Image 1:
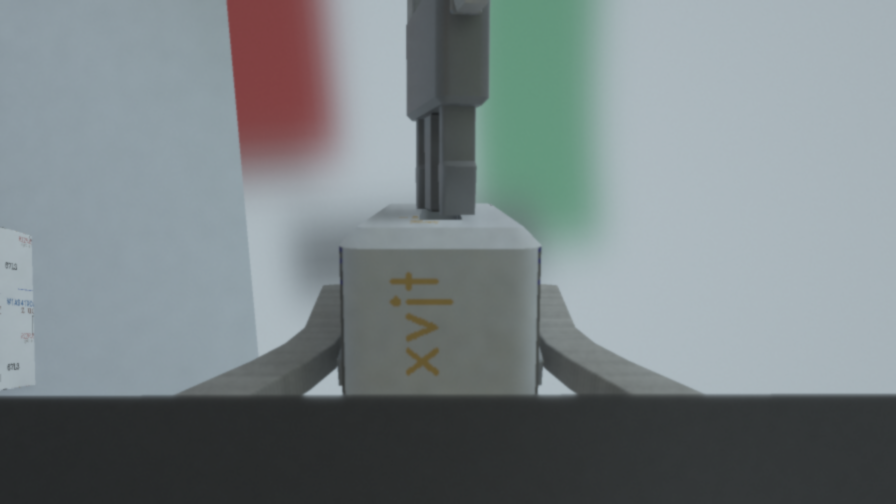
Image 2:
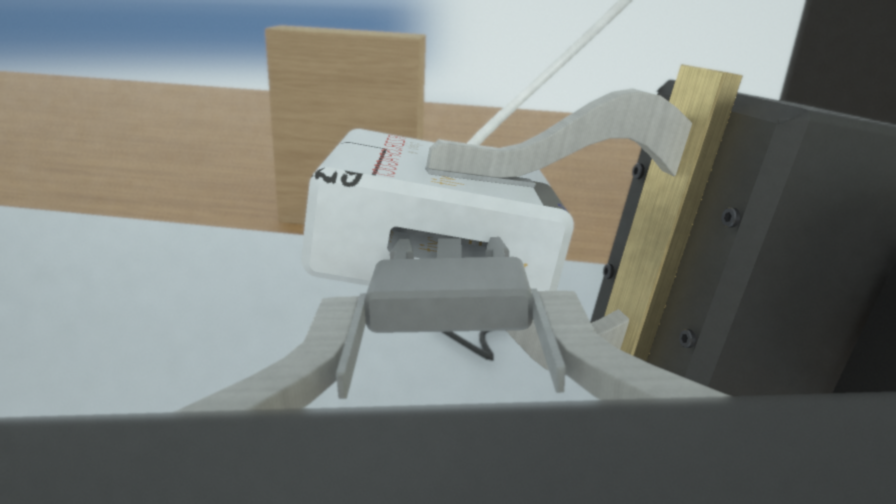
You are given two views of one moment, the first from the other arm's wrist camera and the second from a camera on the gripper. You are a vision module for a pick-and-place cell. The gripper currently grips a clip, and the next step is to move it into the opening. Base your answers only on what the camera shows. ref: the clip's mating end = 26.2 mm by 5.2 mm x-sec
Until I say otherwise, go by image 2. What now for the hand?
Twist the clip 12° clockwise, as seen from its rear end. Then slide it straight in.

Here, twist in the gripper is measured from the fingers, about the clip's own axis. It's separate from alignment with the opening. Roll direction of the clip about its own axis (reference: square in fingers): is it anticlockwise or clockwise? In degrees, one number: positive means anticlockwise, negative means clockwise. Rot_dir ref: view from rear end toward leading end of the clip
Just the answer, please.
0

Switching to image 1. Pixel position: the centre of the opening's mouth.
[440, 213]

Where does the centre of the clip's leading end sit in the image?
[442, 211]

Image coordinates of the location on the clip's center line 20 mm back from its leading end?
[442, 91]

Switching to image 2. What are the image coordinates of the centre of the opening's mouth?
[447, 249]

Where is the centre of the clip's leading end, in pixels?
[449, 248]

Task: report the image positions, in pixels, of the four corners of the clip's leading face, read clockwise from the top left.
[398, 238], [501, 236], [500, 258], [399, 260]

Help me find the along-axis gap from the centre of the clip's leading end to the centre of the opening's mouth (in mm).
0.4

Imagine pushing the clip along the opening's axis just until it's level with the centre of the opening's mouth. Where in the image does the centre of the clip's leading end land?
[449, 247]

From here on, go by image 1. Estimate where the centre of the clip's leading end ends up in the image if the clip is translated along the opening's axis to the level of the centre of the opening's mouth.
[442, 213]

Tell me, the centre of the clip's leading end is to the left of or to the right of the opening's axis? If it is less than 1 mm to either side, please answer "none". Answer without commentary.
none

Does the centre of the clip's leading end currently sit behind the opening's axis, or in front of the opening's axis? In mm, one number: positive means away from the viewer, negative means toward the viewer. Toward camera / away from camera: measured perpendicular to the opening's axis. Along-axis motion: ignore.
-0.4
